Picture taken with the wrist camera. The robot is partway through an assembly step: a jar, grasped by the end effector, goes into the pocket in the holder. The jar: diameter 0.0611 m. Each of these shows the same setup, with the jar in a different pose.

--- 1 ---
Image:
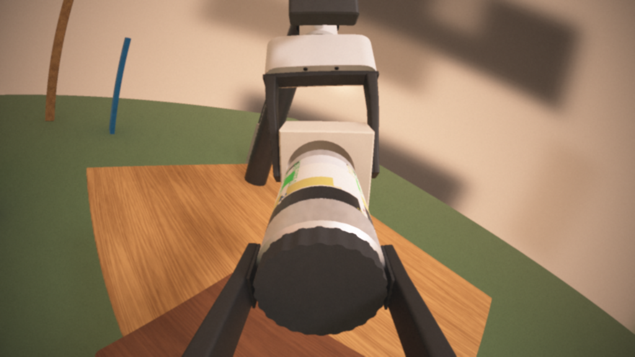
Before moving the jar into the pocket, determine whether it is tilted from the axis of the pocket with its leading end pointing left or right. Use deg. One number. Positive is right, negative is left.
0
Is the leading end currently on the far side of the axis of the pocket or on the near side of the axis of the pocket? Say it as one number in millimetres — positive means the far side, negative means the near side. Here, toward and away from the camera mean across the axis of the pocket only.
0
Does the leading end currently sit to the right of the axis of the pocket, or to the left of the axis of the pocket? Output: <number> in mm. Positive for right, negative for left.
0
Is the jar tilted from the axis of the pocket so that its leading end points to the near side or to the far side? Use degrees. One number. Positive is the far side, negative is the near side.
0
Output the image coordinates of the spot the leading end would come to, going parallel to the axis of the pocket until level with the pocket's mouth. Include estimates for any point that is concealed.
(320, 174)
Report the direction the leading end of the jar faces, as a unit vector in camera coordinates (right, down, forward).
[0.01, -0.36, 0.93]

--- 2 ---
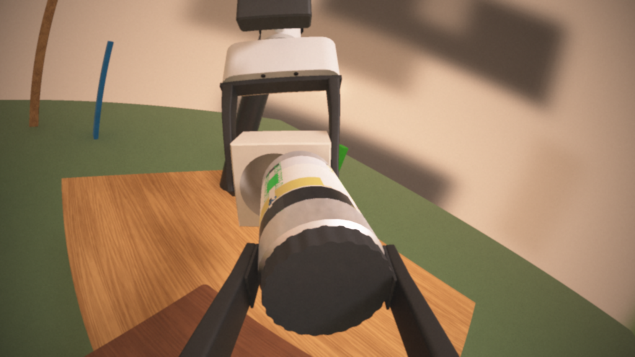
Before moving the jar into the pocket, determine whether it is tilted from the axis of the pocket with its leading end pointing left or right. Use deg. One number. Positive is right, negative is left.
-7
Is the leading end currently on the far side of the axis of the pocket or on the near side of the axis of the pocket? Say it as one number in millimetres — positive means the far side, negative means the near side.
-10
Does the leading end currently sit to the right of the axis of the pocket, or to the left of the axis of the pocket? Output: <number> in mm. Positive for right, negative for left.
+19
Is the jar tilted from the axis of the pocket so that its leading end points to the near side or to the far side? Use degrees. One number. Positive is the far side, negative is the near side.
+2
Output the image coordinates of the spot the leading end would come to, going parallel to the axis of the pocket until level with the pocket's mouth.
(299, 182)
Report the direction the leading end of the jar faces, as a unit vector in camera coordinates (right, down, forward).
[-0.17, -0.35, 0.92]

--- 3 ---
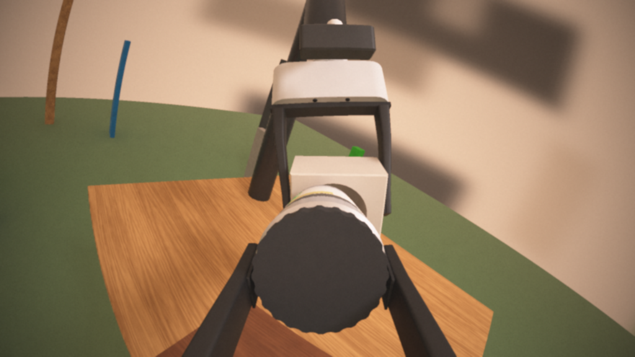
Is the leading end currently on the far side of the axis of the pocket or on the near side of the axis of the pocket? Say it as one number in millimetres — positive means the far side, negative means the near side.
-2
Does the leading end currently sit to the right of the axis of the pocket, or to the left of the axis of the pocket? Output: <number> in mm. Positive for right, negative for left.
-9
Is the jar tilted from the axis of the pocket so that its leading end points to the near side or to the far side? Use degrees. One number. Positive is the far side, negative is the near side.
+19
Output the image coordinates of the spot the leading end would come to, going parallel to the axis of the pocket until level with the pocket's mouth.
(321, 214)
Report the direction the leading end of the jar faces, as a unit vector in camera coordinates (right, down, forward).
[0.02, -0.04, 1.00]

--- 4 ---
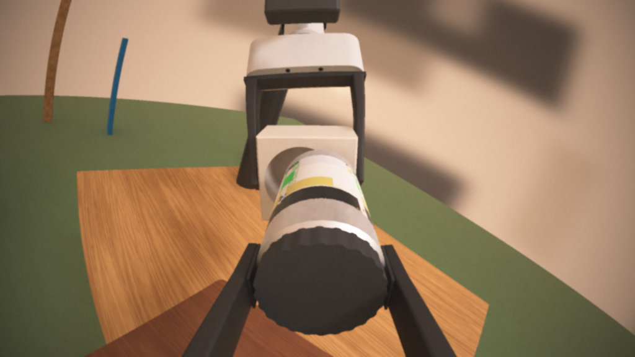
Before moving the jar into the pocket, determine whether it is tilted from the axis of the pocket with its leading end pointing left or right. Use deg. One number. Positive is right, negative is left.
0
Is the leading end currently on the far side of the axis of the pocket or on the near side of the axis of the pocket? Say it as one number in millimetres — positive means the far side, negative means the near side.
-3
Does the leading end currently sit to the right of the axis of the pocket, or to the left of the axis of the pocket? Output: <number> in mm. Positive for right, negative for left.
+17
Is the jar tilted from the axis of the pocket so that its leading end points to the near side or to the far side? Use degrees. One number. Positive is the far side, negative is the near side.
0
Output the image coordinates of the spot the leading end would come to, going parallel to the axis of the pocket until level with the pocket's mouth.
(320, 180)
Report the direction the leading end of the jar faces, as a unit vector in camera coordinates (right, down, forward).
[0.00, -0.36, 0.93]
